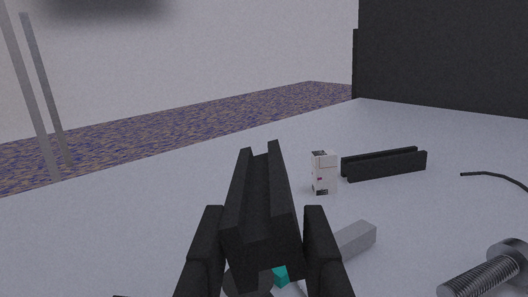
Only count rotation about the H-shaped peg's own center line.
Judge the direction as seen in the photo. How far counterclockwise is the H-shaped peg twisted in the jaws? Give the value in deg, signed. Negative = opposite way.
15.5

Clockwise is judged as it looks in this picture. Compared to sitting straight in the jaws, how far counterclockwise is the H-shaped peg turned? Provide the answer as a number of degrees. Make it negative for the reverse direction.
15.5

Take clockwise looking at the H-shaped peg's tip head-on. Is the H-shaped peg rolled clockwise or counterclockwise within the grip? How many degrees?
15.5° clockwise

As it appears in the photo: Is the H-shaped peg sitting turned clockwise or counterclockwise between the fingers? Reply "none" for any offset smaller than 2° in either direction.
Counterclockwise
